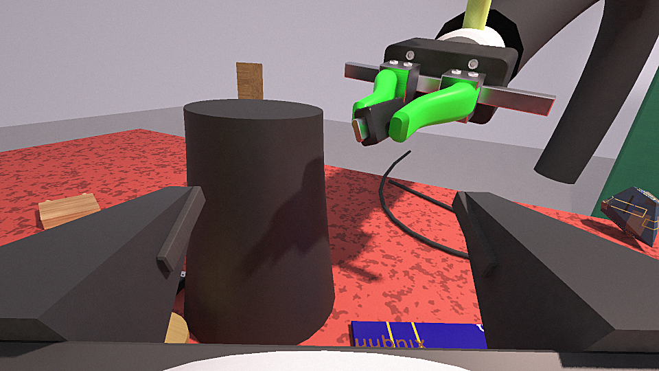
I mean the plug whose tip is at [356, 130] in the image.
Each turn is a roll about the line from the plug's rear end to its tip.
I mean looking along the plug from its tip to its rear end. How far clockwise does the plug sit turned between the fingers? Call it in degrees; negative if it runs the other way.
-25
